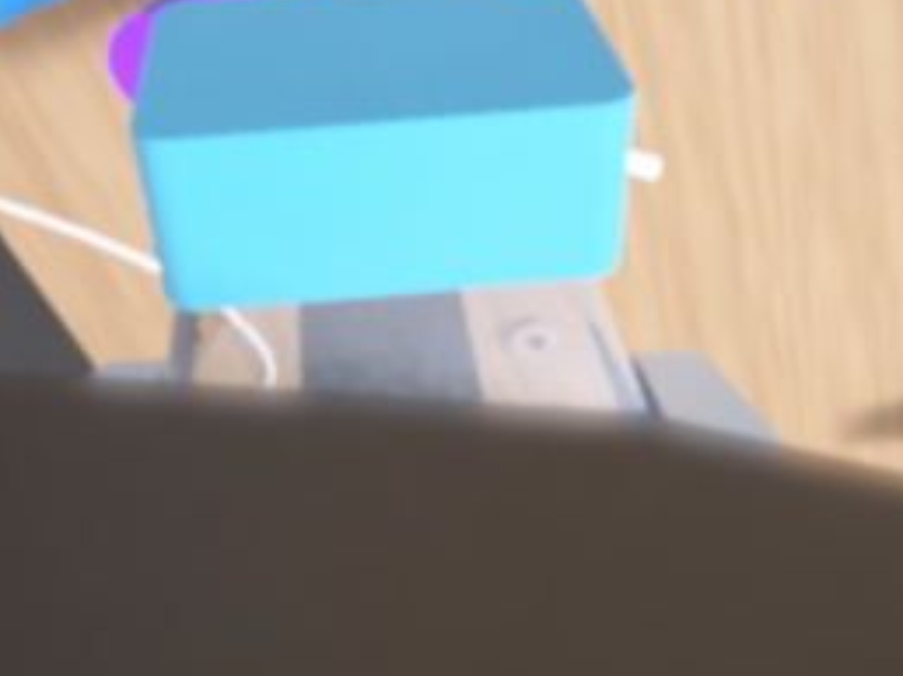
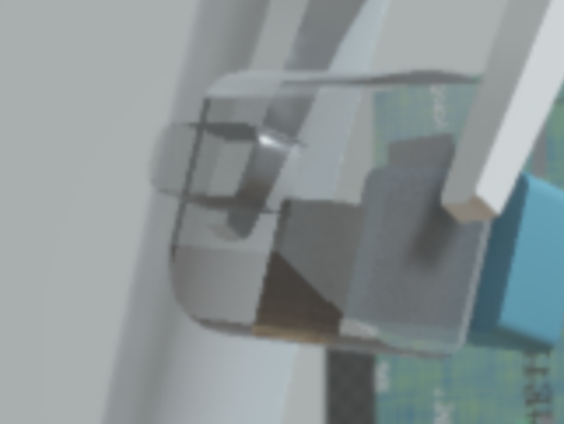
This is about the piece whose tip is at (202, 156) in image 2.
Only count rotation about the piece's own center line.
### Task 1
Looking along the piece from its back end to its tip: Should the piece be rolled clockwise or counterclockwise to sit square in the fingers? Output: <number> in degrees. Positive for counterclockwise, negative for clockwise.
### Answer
-6

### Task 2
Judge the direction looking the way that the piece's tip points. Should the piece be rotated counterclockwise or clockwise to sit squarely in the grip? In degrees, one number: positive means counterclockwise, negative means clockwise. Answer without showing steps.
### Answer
-6

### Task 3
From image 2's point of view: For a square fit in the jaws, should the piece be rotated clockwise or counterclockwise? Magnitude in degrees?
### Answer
counterclockwise, 6°
